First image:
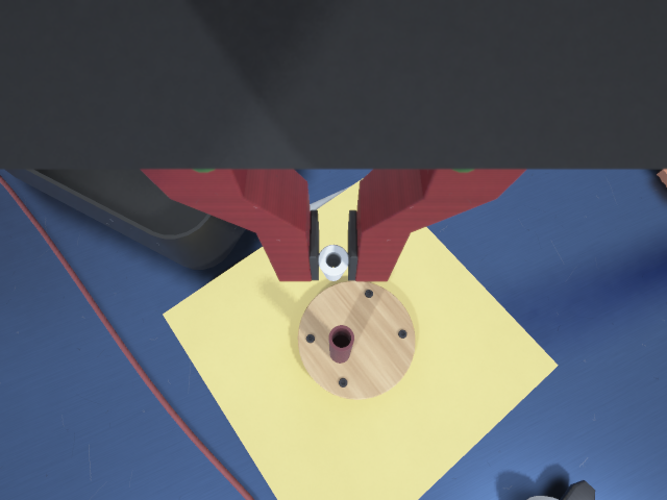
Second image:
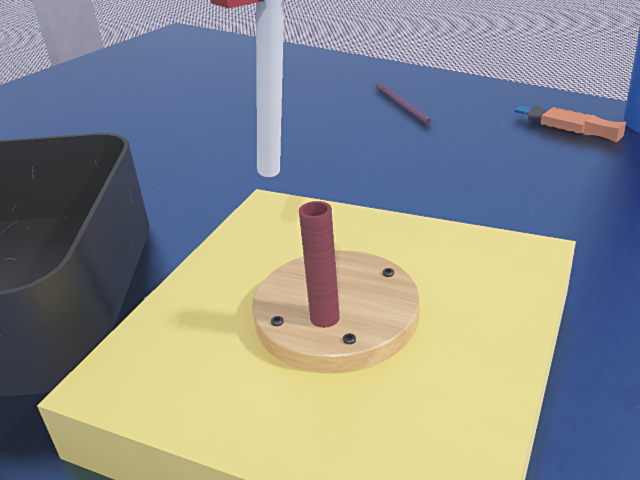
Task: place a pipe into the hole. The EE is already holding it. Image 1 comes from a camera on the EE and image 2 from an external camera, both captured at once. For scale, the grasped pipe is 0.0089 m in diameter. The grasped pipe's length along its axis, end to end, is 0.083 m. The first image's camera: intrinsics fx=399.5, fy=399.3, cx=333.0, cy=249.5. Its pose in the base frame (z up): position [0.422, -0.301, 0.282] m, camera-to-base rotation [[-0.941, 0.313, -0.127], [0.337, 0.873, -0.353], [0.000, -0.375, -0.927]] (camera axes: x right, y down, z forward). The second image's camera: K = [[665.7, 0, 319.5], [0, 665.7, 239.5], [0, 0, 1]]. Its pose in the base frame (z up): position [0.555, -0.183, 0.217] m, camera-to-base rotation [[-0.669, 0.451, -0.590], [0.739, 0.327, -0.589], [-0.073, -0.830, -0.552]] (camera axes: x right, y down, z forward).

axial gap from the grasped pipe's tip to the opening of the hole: 4.2 mm
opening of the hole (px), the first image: (341, 337)
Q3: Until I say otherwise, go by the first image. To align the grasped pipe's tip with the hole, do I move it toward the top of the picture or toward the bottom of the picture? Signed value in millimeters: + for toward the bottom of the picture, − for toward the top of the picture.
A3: 31.4
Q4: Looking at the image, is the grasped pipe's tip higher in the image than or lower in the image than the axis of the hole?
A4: higher
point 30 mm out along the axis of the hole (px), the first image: (343, 325)
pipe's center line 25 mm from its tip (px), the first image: (333, 269)
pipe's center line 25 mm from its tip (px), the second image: (269, 118)
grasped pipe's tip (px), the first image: (333, 272)
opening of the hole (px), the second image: (315, 209)
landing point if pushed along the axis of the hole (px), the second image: (269, 178)
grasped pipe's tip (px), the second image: (268, 169)
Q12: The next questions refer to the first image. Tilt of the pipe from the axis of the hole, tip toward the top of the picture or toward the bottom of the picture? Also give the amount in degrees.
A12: 16° up
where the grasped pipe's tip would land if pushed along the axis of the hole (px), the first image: (333, 274)
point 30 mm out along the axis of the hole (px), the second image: (308, 133)
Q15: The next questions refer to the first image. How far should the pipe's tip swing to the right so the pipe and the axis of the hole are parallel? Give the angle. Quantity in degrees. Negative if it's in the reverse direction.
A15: 0
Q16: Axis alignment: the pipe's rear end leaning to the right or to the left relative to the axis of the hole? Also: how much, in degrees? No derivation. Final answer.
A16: 0°
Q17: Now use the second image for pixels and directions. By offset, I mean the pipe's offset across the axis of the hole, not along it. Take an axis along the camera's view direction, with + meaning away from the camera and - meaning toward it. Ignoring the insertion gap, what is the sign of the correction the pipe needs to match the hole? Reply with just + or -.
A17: -
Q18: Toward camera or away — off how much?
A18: 27.4 mm away from the camera.
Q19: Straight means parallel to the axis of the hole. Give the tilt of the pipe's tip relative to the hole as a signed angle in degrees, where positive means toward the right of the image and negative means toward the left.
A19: -6°
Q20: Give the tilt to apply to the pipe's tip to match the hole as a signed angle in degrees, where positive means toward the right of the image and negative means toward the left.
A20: +6°
